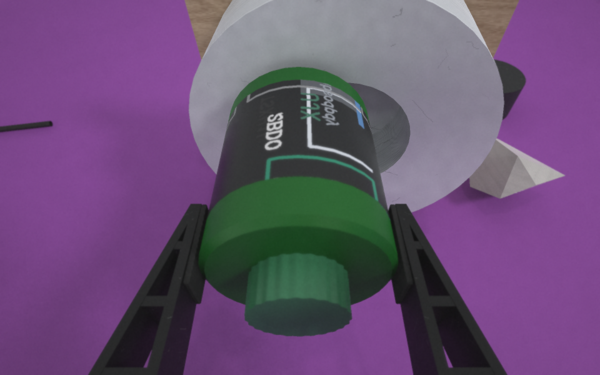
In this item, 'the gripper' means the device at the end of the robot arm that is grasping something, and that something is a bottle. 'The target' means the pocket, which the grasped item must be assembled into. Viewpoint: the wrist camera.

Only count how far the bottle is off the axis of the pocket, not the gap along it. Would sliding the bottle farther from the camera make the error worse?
No
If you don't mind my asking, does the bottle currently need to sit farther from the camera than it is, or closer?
farther
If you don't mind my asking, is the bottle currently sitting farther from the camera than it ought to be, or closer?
closer
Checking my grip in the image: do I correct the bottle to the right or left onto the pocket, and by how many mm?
Right, 19 mm
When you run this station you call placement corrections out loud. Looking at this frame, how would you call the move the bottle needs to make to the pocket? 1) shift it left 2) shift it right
2
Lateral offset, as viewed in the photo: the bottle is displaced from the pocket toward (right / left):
Left
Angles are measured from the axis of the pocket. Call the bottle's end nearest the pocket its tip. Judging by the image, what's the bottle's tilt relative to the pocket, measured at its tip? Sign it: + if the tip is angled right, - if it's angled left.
-5°
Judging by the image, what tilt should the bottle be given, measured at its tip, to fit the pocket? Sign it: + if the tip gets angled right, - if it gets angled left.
5°
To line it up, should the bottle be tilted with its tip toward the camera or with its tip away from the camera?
Tilt it 2° with its tip toward the camera.
